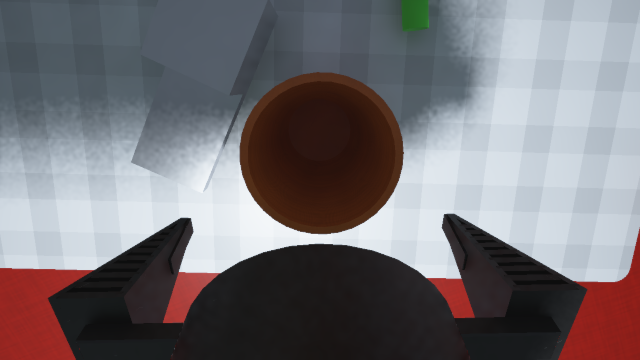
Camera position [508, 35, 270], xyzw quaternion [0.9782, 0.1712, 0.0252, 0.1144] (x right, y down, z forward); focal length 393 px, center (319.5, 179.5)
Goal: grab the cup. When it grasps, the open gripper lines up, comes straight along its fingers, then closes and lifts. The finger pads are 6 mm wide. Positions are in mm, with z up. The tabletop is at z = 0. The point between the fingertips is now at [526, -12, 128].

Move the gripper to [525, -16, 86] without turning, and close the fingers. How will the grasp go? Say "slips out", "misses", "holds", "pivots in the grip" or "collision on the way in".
slips out

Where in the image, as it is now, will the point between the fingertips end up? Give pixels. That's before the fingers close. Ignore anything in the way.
[313, 199]
